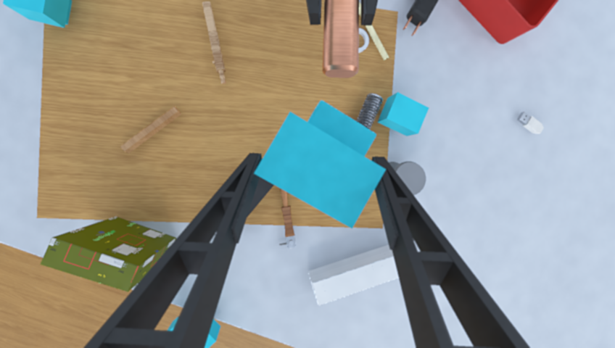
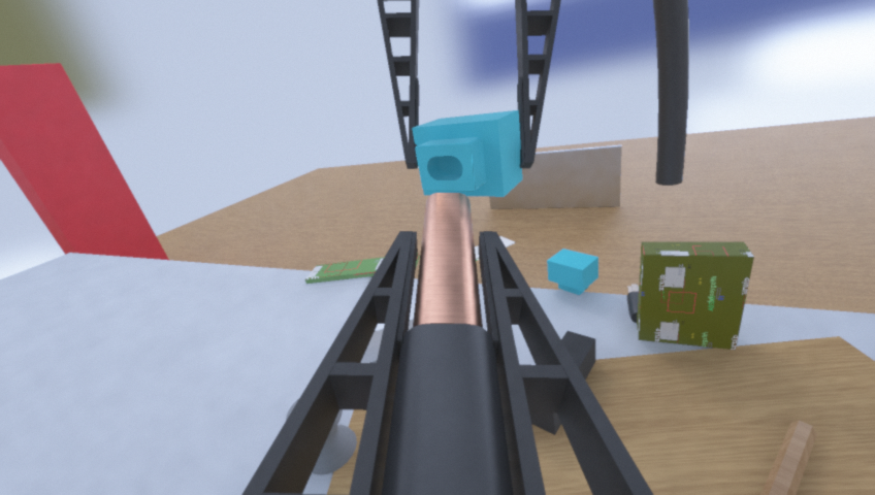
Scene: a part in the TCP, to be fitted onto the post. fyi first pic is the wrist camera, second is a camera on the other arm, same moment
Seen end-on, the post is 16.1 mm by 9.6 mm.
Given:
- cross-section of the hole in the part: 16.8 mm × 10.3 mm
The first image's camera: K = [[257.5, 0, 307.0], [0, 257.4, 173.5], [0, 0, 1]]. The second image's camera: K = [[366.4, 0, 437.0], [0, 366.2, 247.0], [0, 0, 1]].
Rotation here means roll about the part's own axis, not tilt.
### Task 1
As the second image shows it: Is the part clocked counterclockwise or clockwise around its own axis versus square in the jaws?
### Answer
counterclockwise
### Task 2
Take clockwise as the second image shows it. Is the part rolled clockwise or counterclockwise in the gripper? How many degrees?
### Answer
counterclockwise, 9 degrees
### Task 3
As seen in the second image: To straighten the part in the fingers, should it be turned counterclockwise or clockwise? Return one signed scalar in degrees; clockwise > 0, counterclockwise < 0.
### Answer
9
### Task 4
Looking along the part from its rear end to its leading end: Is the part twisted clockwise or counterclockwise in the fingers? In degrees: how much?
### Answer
clockwise, 9 degrees
